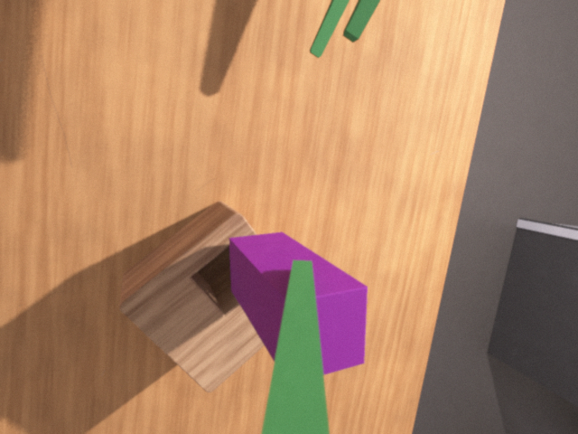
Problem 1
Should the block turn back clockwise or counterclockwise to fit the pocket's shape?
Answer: counterclockwise
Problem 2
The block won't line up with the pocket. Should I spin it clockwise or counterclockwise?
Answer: Spin it 33.7° counterclockwise.
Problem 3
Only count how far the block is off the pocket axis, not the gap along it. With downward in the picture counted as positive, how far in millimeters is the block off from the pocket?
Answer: -11 mm
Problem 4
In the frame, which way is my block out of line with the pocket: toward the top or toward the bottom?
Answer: top
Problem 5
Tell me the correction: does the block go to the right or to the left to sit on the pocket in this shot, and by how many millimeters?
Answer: To the left, 15 millimeters
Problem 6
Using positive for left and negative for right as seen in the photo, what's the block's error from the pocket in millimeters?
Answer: -15 mm
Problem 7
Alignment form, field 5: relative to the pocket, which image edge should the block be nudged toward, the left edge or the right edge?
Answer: Left edge
